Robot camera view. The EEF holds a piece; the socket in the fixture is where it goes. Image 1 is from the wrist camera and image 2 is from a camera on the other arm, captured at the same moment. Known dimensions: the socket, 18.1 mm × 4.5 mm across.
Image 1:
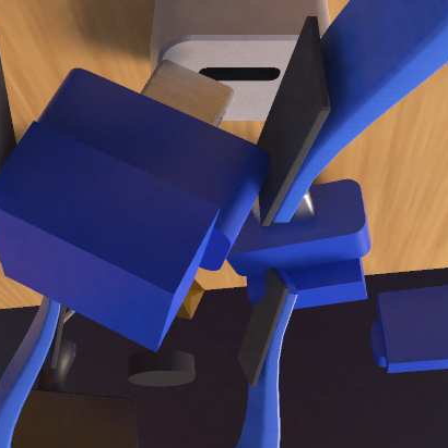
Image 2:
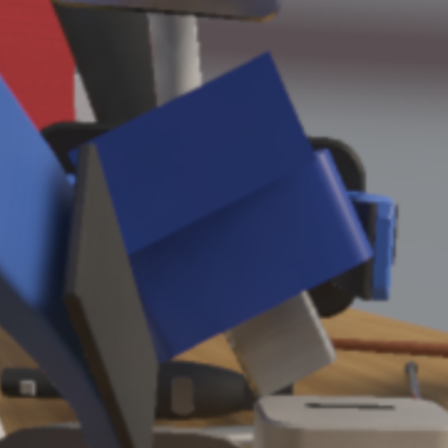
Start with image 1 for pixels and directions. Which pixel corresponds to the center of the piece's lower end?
[197, 79]
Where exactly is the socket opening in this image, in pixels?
[238, 74]
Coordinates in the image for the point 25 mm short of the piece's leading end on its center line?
[144, 169]
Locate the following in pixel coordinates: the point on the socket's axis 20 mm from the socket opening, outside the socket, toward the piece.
[245, 152]
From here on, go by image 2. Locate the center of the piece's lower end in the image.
[297, 378]
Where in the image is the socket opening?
[350, 406]
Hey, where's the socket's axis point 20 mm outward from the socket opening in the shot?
[355, 300]
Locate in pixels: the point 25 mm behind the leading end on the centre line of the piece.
[238, 257]
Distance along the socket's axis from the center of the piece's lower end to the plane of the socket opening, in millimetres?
4.5 mm
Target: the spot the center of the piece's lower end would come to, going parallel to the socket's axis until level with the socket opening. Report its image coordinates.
[296, 401]
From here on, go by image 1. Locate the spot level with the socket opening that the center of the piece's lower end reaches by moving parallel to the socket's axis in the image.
[196, 61]
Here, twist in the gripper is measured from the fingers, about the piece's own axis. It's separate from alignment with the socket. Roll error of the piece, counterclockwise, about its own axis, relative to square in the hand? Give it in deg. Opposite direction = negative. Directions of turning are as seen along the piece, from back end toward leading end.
0
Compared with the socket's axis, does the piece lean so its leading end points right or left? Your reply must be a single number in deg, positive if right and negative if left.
28
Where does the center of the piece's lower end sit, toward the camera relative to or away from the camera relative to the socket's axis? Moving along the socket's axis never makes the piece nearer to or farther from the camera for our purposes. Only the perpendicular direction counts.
Toward
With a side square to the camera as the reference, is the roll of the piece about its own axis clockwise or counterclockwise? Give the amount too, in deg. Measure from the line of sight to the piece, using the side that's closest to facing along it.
12° counterclockwise
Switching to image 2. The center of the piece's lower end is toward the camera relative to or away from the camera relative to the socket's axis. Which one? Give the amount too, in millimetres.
2.4 mm away
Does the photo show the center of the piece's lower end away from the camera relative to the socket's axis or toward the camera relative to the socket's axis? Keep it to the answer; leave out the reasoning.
Away
